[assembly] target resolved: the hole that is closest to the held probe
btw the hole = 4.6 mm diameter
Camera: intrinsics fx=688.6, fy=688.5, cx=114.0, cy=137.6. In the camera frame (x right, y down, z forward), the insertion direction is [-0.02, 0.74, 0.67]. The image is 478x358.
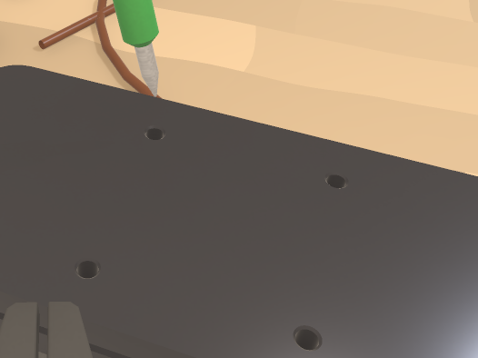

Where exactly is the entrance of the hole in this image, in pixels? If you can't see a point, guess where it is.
x=154, y=132
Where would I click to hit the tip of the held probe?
x=155, y=96
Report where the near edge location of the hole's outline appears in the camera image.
x=154, y=138
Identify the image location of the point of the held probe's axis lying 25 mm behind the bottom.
x=133, y=4
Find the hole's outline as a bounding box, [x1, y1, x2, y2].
[146, 126, 163, 138]
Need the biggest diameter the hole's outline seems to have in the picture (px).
18 px
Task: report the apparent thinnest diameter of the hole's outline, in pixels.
12 px
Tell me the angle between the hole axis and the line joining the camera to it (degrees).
48°
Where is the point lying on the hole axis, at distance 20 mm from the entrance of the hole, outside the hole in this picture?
x=159, y=70
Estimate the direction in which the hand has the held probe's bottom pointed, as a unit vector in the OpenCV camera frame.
[0.23, 0.80, 0.55]
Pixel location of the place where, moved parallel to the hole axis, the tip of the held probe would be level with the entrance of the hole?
x=152, y=132
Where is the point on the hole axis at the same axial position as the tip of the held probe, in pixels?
x=157, y=96
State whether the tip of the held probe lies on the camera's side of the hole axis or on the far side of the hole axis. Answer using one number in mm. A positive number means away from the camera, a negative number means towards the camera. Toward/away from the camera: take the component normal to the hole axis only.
0.1
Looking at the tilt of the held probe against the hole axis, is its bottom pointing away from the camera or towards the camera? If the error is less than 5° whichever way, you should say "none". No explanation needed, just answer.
Towards
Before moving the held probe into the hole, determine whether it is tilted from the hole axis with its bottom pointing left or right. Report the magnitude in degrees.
Right, 15°
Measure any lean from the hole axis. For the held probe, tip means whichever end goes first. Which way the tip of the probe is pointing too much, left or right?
It points too much to the right.
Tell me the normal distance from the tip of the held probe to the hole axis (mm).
0.6 mm
